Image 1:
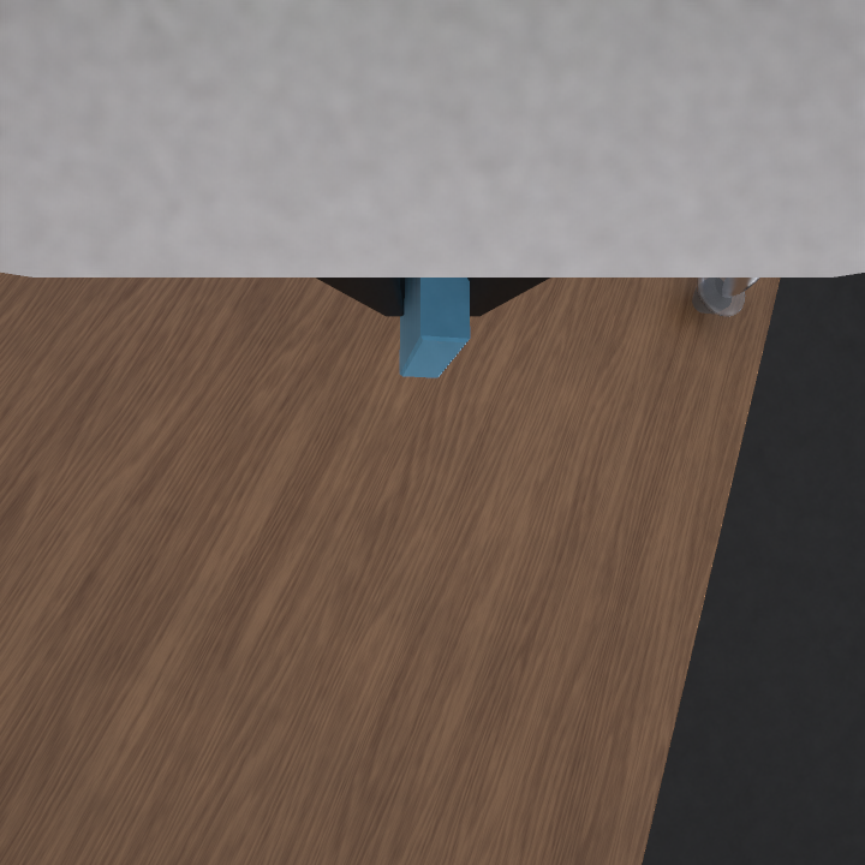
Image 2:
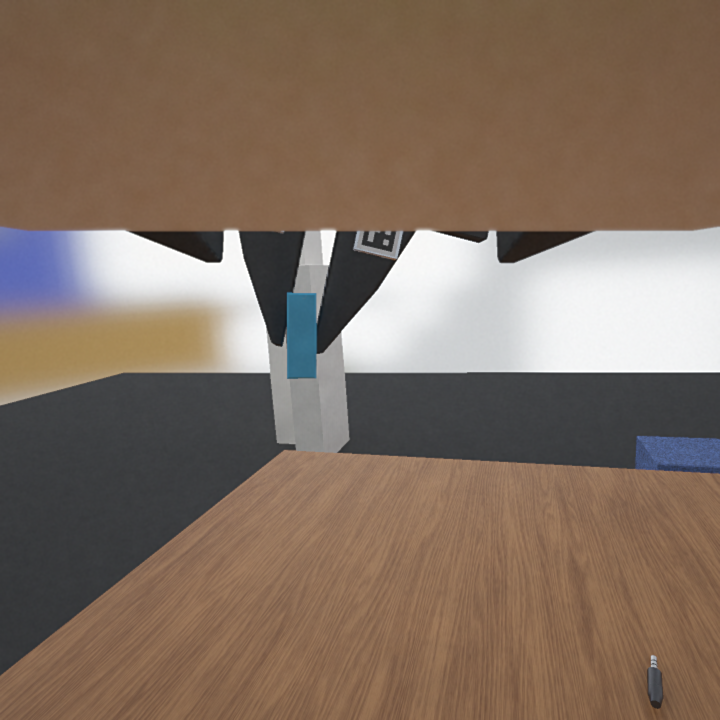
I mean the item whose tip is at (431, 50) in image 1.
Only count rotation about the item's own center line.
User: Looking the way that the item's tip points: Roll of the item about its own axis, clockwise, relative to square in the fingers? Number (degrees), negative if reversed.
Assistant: 11.3
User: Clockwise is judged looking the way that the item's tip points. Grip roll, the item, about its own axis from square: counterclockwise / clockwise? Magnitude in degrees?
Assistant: clockwise, 11.3°
